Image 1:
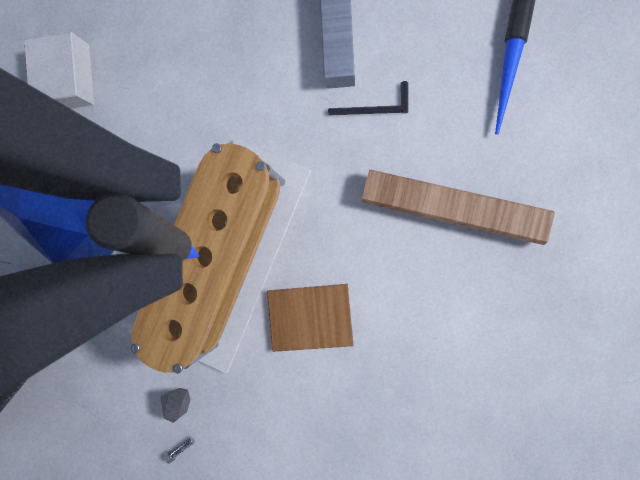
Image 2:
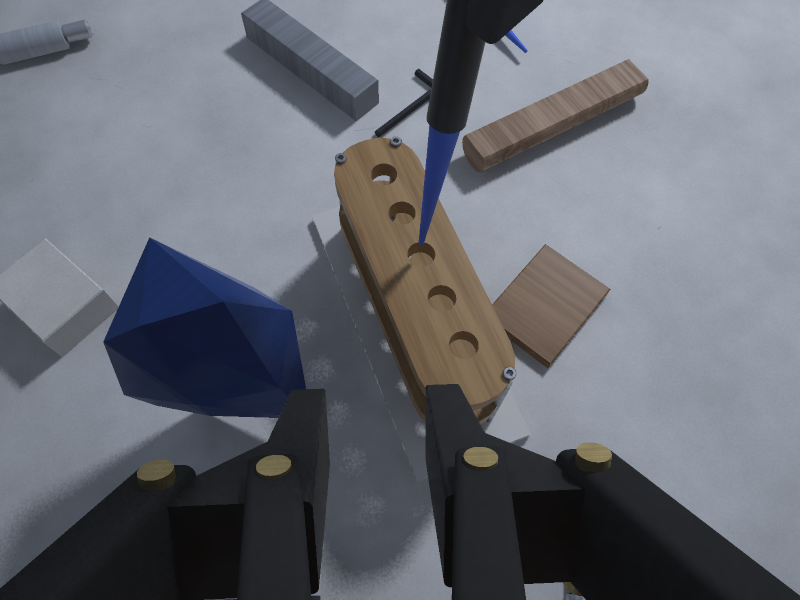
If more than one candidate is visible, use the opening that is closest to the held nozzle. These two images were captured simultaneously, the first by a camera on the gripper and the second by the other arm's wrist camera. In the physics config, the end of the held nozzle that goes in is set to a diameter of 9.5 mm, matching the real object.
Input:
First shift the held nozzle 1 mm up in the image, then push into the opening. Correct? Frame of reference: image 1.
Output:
Not yet. That move goes the wrong way. Tilt the held nozzle's back end 4° down in the image and 13° away from the camera, pivoting on its tip. Shift the held nozzle 1 mm down in the image. Then slide it straight in.
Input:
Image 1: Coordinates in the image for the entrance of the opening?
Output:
(201, 257)
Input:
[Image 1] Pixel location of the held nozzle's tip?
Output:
(197, 255)
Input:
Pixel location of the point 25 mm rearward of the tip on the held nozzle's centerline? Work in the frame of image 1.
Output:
(187, 251)
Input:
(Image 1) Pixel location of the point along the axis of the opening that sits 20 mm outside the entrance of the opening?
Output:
(185, 258)
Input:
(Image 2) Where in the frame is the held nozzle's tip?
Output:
(421, 243)
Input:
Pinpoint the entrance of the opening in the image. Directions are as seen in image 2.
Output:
(421, 254)
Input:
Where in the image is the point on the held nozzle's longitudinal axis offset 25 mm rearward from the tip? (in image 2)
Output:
(431, 191)
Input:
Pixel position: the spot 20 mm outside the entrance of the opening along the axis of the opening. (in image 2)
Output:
(424, 224)
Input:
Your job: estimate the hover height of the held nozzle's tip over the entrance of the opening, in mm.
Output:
7
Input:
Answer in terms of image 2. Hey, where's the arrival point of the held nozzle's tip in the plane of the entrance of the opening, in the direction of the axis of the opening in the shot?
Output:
(420, 252)
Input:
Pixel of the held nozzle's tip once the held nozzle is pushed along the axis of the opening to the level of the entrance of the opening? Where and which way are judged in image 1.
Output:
(202, 255)
